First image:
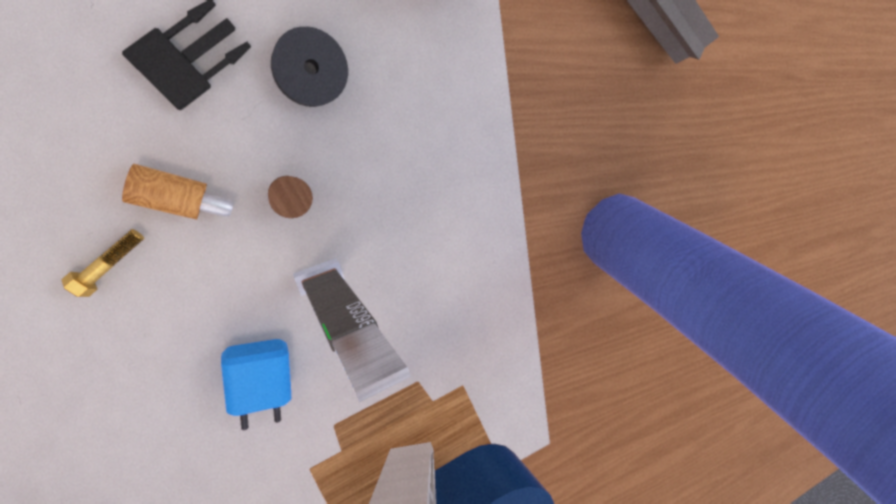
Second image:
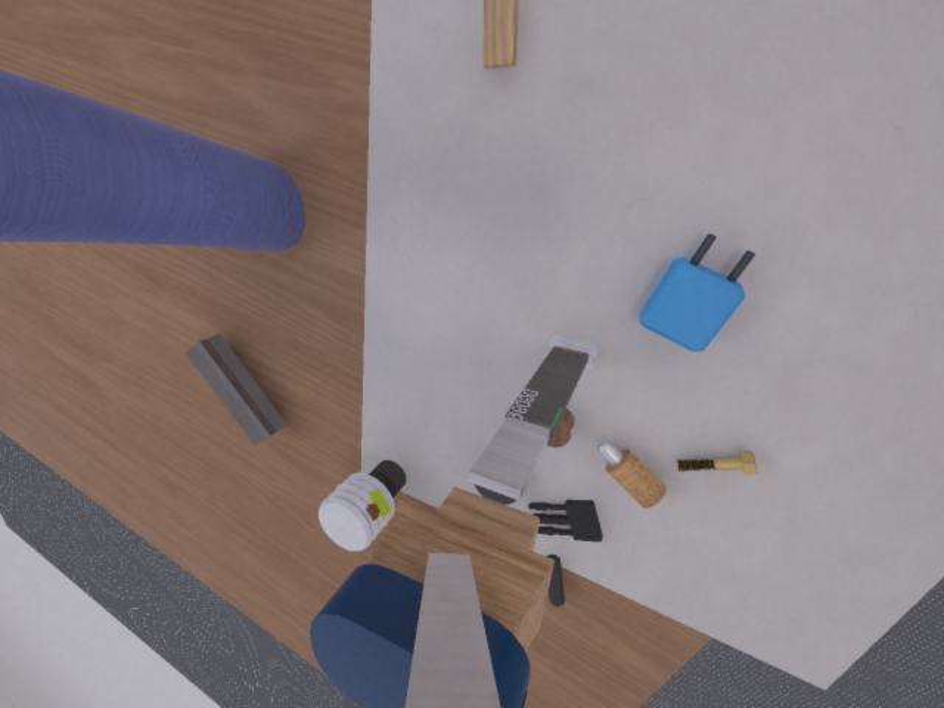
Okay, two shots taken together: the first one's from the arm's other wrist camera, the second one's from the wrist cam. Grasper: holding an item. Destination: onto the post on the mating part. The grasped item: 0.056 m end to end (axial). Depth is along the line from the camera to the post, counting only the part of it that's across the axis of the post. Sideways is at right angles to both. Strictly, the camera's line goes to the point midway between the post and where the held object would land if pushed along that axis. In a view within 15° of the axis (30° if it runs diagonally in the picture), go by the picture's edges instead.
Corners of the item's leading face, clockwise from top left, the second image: [453, 485], [540, 516], [534, 549], [451, 517]
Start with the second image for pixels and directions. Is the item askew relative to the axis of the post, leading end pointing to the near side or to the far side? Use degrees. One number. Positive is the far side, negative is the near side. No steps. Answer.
2
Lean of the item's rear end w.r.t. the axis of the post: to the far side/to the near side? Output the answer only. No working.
Near side
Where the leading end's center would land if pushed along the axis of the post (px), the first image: [370, 394]
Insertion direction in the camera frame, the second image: [0.42, -0.38, 0.83]
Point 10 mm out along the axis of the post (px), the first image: [392, 399]
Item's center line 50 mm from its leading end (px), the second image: [414, 665]
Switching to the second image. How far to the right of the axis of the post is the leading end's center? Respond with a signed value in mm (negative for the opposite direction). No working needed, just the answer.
4.8
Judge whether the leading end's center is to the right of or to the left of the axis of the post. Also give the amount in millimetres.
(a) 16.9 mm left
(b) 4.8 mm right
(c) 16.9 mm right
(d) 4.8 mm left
b
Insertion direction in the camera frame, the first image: [-0.43, -0.23, 0.87]
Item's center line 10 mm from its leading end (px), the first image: [393, 437]
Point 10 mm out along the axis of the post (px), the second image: [483, 504]
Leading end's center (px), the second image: [493, 517]
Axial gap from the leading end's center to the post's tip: 14.7 mm
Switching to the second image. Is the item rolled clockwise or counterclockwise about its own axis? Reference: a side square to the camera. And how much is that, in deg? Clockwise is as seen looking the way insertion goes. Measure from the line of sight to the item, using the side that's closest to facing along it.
Counterclockwise, 15 degrees
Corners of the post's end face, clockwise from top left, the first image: [355, 392], [407, 366], [410, 376], [359, 402]
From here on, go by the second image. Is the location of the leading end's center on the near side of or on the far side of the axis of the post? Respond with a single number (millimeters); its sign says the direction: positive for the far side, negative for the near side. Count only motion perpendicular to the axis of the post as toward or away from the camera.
-2.6
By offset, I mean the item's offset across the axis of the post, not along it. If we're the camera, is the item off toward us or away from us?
toward us
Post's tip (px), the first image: [383, 384]
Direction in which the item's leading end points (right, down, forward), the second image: [0.41, -0.35, 0.84]
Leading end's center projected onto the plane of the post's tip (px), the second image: [508, 488]
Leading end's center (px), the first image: [383, 417]
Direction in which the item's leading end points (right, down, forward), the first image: [-0.43, -0.26, 0.86]
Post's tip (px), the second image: [493, 486]
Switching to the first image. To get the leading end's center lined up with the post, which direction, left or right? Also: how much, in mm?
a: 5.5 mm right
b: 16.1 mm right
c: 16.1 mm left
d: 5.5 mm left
a
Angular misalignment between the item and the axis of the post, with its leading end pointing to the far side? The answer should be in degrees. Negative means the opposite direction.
-2
